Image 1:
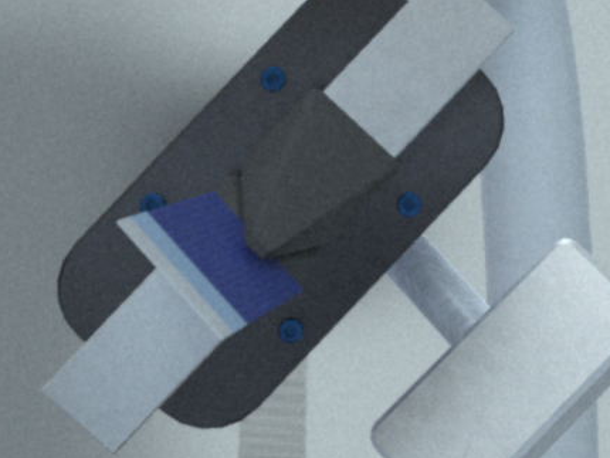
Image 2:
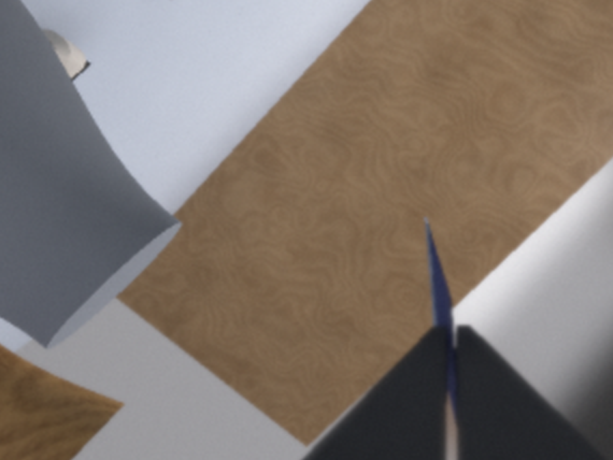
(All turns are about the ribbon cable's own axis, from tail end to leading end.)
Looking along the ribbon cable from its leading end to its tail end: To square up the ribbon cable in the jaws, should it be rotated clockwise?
No

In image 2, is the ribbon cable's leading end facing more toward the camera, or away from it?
Away
